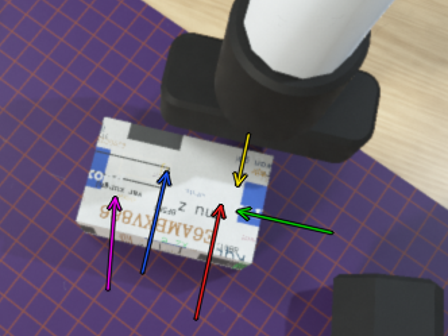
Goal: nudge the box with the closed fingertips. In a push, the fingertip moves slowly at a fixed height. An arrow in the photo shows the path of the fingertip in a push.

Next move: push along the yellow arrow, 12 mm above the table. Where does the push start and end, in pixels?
From (248, 134) to (237, 184)

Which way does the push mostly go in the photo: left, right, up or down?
down

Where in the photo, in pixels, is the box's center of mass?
(174, 195)

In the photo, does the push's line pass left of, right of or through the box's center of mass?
Right of it

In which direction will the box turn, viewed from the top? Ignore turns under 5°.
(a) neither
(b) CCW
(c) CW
c
